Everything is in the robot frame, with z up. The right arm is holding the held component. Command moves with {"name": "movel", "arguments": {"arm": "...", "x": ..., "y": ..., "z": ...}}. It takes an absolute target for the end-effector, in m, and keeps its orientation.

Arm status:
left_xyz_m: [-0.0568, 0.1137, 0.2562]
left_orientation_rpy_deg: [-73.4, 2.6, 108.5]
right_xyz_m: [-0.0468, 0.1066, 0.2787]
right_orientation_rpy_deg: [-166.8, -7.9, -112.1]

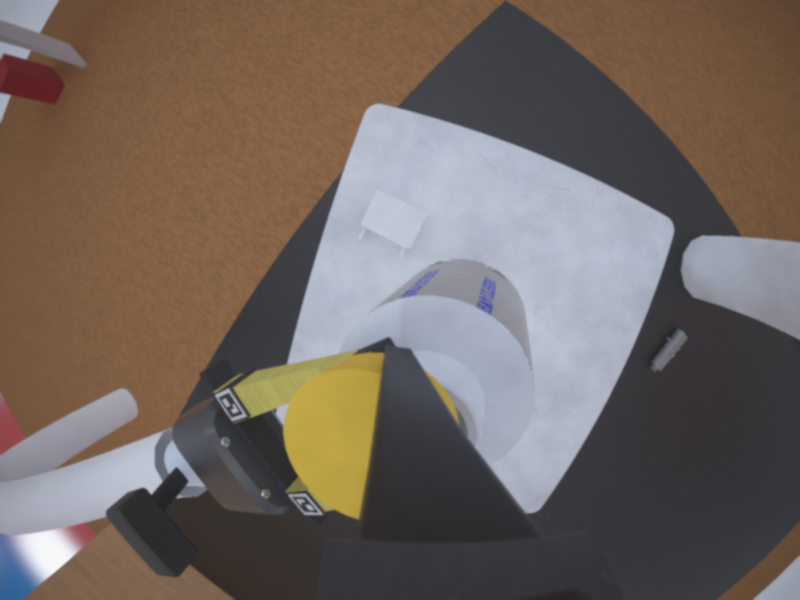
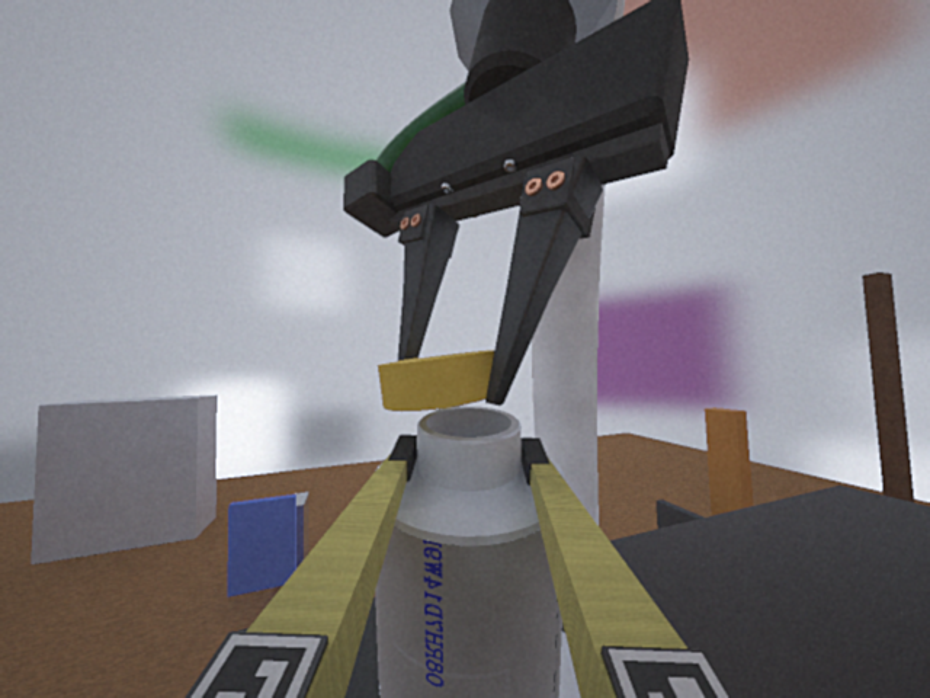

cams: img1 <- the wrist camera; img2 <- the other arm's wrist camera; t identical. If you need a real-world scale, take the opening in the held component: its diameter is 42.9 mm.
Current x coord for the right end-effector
-0.0468 m
